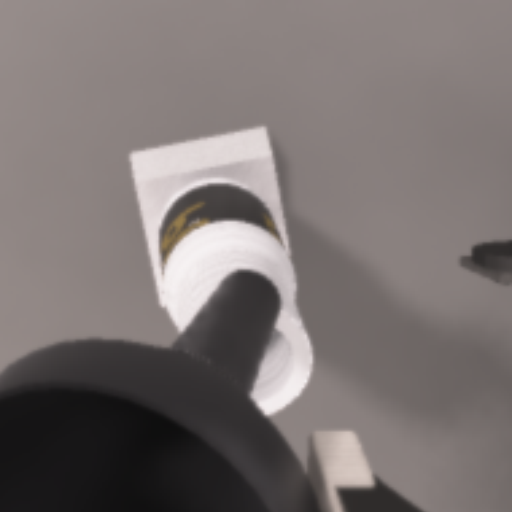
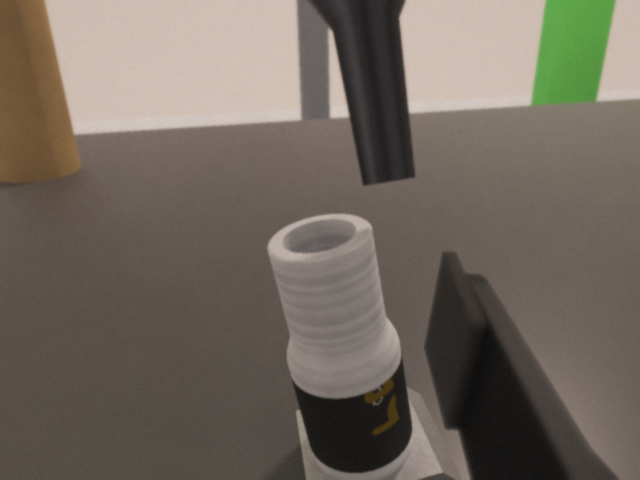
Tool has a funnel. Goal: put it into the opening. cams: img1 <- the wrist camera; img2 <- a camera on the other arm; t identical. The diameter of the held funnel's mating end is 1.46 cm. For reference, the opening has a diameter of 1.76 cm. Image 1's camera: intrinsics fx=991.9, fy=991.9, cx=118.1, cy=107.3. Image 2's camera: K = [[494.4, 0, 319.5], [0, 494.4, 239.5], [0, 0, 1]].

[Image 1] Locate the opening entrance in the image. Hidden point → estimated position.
[248, 362]
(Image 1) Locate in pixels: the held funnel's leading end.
[248, 300]
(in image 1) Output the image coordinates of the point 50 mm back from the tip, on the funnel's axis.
[162, 460]
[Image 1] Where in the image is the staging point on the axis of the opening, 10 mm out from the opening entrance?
[255, 390]
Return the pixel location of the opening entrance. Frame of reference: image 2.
[318, 235]
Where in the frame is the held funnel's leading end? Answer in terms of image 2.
[389, 181]
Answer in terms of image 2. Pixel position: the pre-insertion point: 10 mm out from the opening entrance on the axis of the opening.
[310, 195]
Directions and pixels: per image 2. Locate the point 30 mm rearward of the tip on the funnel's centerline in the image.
[368, 44]
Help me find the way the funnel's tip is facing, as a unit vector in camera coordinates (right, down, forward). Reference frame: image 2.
[0.16, 0.98, 0.08]
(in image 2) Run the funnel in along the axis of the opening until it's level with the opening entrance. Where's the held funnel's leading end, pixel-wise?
[394, 220]
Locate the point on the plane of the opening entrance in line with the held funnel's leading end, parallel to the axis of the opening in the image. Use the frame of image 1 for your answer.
[242, 277]
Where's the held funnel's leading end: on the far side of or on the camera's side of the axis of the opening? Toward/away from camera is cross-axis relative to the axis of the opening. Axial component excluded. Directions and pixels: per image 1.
camera's side
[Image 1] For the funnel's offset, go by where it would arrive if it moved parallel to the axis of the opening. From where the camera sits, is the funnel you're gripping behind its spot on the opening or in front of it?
In front
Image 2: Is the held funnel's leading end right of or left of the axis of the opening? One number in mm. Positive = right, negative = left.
18
